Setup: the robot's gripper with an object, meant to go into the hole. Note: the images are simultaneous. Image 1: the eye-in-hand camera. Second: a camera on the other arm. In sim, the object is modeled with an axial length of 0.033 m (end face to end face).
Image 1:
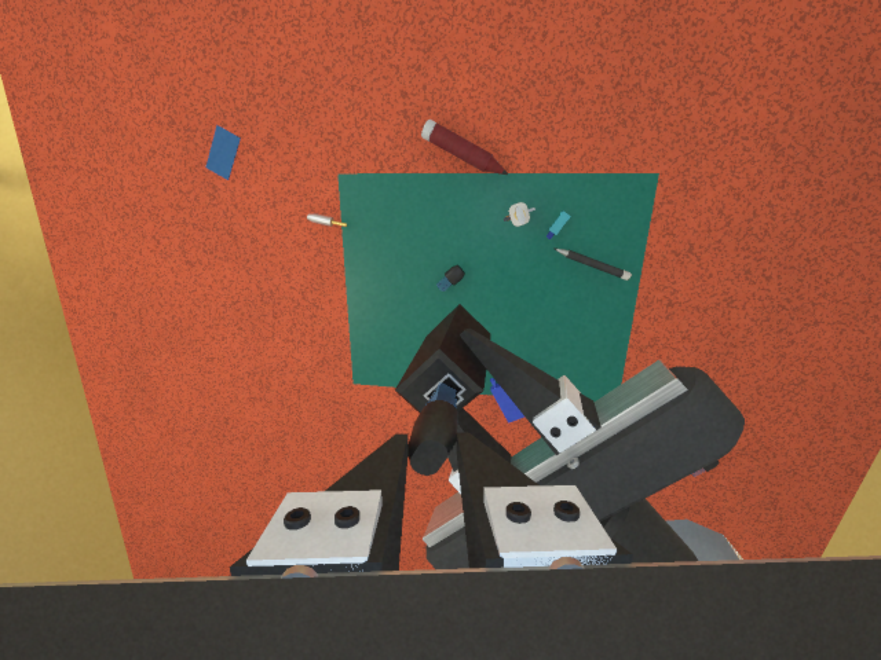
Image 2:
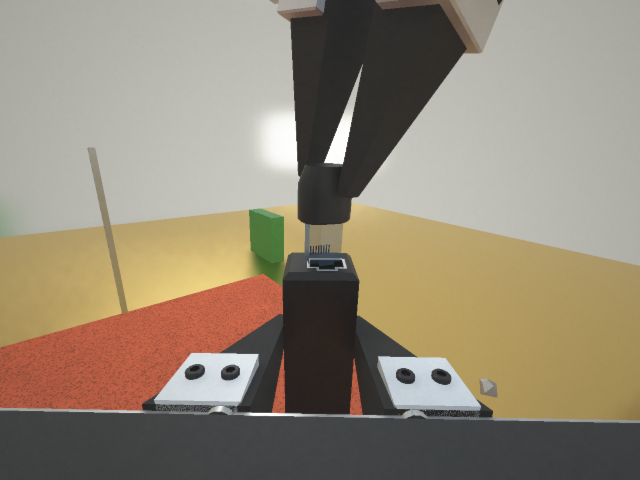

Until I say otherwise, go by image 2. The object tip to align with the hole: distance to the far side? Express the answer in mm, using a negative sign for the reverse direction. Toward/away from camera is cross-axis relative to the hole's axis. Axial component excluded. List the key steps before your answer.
Image 2: tip at (322, 258), hole at (326, 263)
Image 1: tip at (440, 397), hole at (444, 392)
Let g be the gap along the axis, d the offset away from image 2's camera, and s the offset to the right in image 2
s ≈ -1.5 mm
In image 2 it looks 1.5 mm out along the axis: 0.92 g + 0.39 d = 1.5
In image 1 it looks -0.7 mm across the axis (right is positive): -0.86 d + 0.51 s = -0.7
Solving: g = 1.7 mm, d = -0.1 mm
Final answer: +0.1
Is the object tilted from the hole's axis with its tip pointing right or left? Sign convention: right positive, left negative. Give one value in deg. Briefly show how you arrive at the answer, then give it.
Tip at (322, 258)
30 mm back along its center line: (326, 174)
If it were straight, that would be at (324, 173)
The difference has a component of 1.6 px right
At about 3.09 px/mm, that's 1.6 / 3.09 = 0.5 mm
Its rear end leans asin(0.5 / 30) = 1° that way, so its tip points left
Final answer: -1
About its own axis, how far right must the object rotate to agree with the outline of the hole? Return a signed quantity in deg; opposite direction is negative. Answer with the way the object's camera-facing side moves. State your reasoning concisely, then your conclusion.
Across its tip, its midline runs from (306, 260) to (337, 257)
Matched to the hole, that would run from (306, 258) to (338, 259)
So it's rolled about 15° right
Final answer: -15
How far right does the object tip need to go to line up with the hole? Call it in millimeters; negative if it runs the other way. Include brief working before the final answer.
Tip at (322, 258), hole at (326, 263)
Gap along the axis ≈ 1.7 mm
Pushed straight in, it lands at (322, 263)
Its miss has a component of 4.2 px left
Scale that way ≈ 2.76 px/mm
Offset = 4.2 / 2.76 = 1.5 mm
Final answer: +1.5
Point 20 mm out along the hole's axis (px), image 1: (434, 422)
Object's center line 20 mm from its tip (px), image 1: (434, 430)
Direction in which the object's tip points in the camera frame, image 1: [0.11, -0.37, 0.92]
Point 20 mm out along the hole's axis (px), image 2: (328, 208)
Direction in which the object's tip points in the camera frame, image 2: [-0.04, 0.93, 0.38]
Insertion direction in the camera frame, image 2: [-0.02, 0.95, 0.31]
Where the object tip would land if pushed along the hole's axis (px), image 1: (441, 395)
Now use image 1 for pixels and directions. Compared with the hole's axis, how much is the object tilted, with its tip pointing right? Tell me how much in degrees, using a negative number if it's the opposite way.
-4
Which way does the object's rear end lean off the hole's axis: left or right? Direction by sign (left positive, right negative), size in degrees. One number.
-4
